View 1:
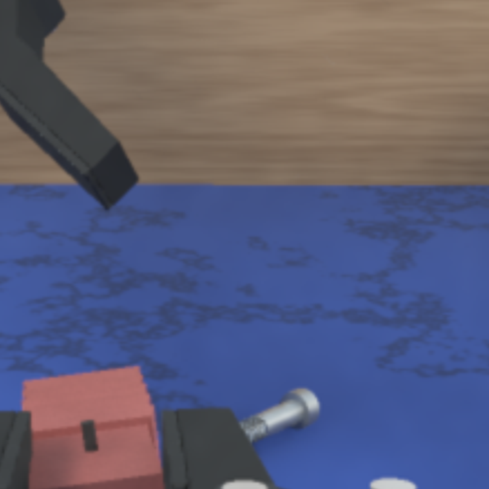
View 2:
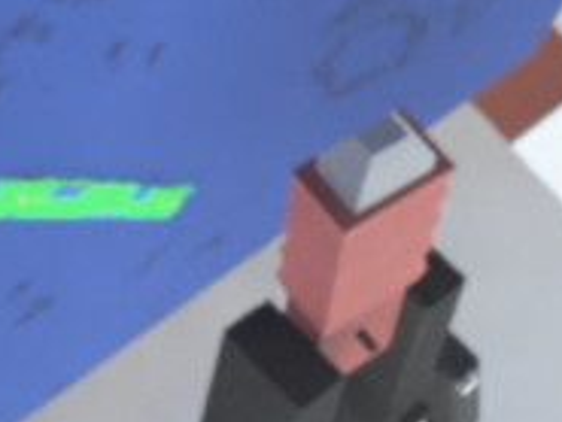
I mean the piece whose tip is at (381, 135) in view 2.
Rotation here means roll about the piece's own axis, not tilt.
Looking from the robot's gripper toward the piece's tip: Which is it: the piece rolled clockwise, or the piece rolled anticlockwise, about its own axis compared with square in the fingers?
Anticlockwise
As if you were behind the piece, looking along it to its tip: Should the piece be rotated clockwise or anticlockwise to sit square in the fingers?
Clockwise
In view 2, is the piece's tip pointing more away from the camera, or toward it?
Toward
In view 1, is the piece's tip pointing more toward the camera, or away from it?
Away
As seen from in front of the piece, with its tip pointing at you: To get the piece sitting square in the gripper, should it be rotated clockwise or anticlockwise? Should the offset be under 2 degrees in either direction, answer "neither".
Anticlockwise
